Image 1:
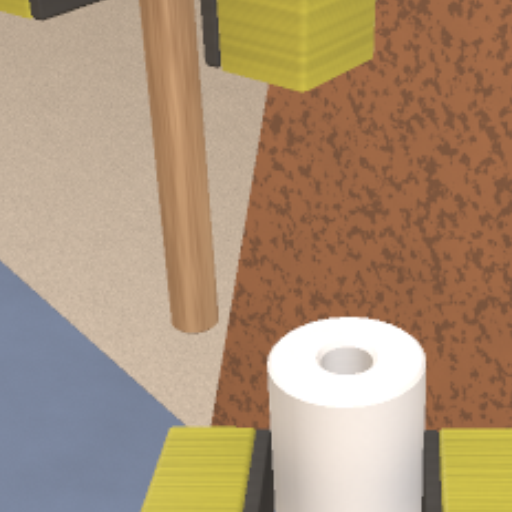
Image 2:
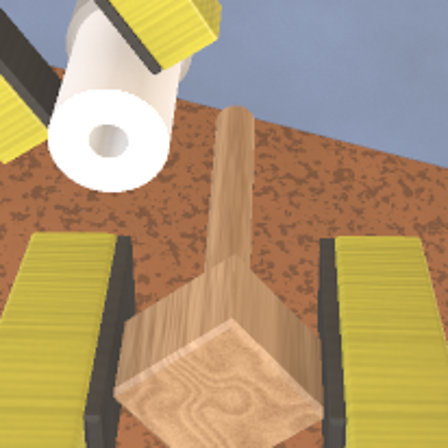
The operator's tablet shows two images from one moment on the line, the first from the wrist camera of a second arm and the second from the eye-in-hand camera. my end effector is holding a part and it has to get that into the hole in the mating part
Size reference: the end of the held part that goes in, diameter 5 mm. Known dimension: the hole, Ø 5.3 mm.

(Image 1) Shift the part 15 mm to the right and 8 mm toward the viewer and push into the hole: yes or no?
Yes. It's already straight, so go ahead.
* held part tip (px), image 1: (195, 322)
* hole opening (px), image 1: (346, 357)
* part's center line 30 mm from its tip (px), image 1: (171, 50)
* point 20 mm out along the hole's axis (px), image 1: (344, 178)
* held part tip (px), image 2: (235, 120)
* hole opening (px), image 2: (108, 143)
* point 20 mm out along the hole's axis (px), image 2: (87, 236)
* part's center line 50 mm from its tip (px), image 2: (219, 402)
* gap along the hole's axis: 0 mm
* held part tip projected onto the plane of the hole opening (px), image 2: (235, 120)
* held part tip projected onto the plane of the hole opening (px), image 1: (195, 323)
